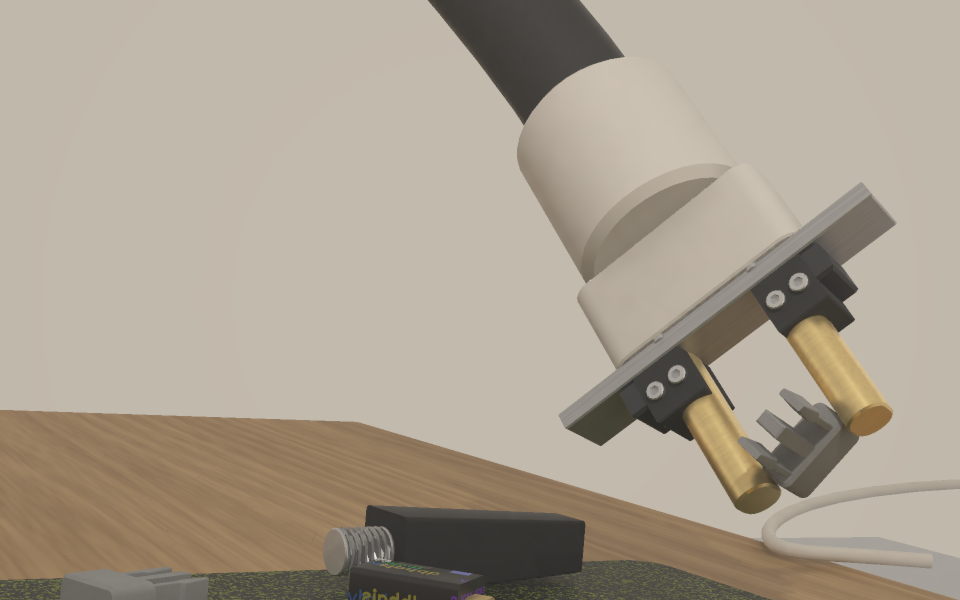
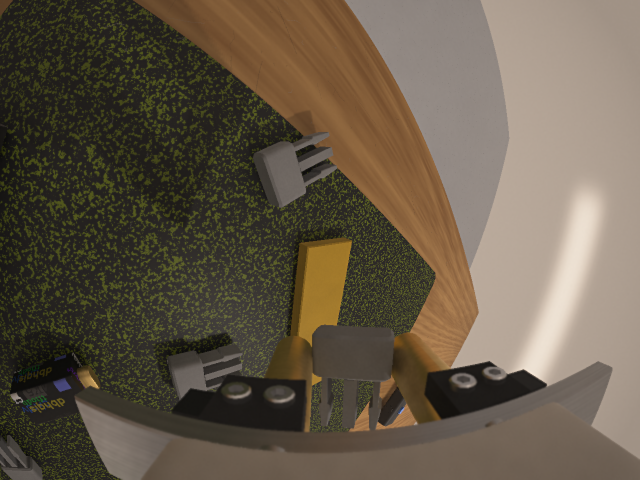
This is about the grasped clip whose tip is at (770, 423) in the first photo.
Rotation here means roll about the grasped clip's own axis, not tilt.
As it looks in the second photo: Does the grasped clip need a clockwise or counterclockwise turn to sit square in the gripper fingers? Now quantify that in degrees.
13.8° counterclockwise
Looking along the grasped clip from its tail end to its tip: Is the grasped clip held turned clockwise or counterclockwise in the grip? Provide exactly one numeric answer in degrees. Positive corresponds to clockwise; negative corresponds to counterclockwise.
13.8
